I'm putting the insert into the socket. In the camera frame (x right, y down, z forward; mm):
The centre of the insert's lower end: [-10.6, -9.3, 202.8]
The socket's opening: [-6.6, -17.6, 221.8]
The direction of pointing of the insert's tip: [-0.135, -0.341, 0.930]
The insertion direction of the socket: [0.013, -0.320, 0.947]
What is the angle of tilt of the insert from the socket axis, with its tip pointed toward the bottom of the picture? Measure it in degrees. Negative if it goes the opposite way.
-1.5

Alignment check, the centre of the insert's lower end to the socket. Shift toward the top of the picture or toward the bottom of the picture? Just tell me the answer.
up

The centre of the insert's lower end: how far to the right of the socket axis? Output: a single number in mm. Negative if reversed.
-3.6

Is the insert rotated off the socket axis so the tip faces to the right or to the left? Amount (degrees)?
8.5° left
